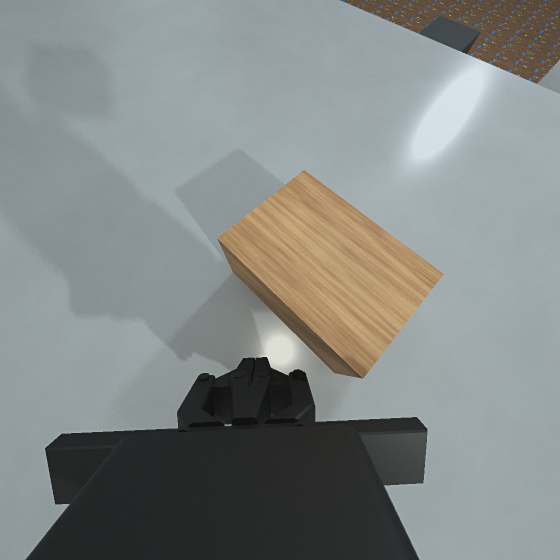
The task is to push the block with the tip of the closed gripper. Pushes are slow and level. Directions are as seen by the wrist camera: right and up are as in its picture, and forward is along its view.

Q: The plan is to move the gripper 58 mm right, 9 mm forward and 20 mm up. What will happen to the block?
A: It slides, and turns counterclockwise by about 35° (seen from above).

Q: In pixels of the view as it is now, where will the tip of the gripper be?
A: (358, 330)
